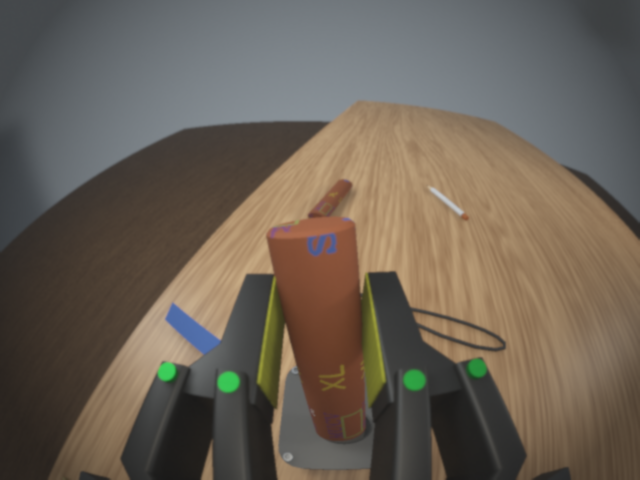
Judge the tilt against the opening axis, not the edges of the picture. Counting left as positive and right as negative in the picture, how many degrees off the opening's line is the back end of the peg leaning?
6°
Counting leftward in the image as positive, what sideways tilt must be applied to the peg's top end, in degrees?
-6°
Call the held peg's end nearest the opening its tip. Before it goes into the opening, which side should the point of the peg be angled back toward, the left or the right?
It should be angled back toward the left.
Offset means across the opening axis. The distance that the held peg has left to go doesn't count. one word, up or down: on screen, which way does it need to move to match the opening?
up
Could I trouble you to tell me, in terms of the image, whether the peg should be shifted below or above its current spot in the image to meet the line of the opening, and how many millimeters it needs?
Above, 2 mm
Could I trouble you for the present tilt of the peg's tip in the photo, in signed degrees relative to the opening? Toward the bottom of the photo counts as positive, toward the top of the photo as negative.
+19°
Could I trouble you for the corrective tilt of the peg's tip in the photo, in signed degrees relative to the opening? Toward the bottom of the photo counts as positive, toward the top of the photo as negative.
-19°
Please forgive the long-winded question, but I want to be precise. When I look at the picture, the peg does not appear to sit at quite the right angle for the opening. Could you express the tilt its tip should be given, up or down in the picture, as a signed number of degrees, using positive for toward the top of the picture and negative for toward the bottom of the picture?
+19°
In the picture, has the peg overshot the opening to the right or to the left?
It has overshot to the left.
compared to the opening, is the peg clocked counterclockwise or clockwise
counterclockwise
